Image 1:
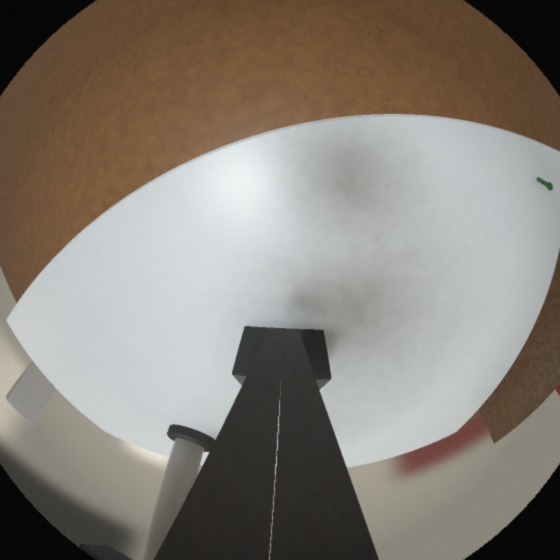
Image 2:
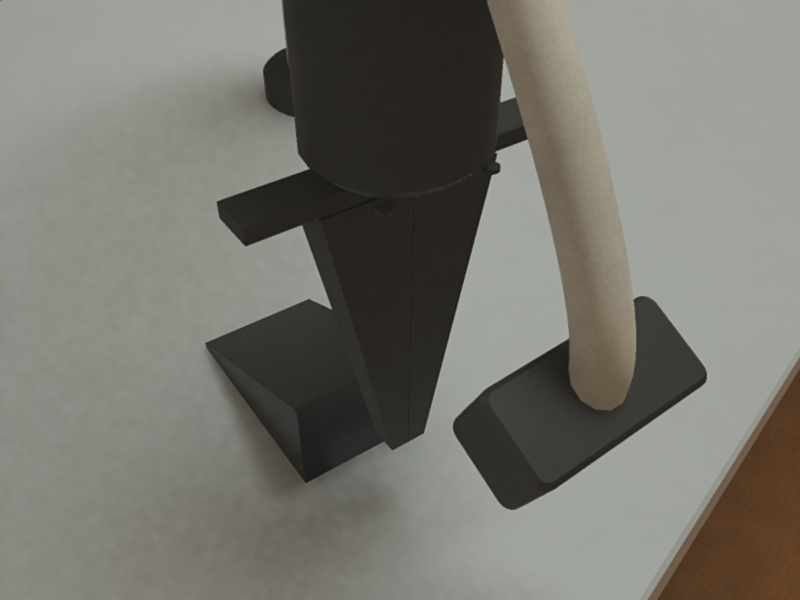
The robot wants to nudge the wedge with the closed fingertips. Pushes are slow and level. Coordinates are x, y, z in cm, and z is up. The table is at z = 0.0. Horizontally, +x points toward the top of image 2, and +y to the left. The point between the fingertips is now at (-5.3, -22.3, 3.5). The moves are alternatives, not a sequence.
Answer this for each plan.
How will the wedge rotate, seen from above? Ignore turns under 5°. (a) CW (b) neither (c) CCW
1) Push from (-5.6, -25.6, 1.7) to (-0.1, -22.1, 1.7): c
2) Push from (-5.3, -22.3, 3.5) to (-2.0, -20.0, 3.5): b
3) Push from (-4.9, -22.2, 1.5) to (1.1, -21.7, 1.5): c
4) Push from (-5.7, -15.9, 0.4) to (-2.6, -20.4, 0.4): c
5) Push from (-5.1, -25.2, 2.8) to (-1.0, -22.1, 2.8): c
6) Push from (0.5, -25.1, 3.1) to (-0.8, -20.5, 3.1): a
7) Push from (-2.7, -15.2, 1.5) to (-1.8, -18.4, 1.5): c
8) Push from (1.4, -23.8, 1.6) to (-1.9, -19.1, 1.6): a
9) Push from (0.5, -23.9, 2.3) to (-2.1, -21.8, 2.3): a
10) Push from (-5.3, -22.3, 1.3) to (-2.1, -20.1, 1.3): b
